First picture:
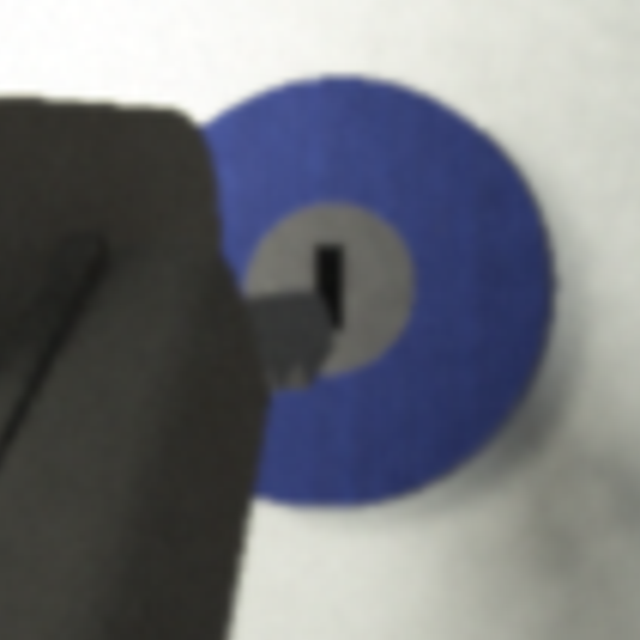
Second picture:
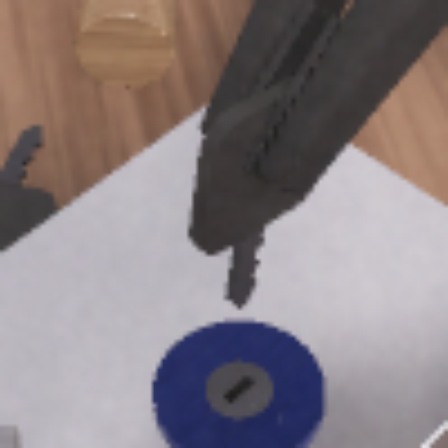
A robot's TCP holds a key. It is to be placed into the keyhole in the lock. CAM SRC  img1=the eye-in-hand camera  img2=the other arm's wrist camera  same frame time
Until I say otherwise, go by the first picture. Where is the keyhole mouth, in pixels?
(330,288)

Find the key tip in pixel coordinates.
(318,335)

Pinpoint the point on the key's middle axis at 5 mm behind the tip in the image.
(290,342)

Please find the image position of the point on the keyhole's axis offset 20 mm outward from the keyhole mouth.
(229,258)

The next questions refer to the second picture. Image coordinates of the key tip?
(239,303)

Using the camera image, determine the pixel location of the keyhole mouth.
(239,389)

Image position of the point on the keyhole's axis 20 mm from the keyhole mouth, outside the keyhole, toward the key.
(238,322)

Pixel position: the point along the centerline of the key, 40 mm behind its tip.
(271,122)

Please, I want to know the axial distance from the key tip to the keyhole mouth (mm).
17 mm

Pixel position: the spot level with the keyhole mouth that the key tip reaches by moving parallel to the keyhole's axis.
(239,359)

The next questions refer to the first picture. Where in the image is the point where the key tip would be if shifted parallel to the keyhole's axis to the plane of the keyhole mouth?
(392,351)

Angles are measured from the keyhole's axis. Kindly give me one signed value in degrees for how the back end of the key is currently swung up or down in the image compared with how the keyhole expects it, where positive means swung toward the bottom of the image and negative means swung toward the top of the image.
+9°

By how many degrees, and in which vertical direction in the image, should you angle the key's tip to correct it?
9° down

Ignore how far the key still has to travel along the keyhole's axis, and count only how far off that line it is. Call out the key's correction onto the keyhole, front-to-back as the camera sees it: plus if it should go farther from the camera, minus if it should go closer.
+6 mm
